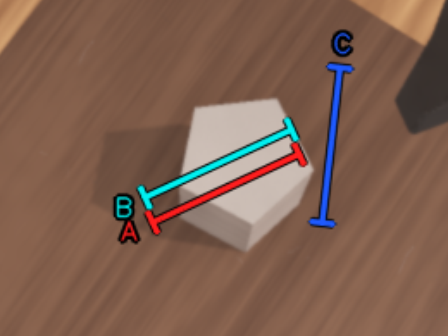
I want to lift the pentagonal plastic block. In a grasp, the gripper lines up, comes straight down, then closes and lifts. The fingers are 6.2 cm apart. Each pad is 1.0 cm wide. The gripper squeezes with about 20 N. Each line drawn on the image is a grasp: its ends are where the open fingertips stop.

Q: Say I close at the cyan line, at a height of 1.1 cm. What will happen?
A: It's held firmly, and lifts cleanly.
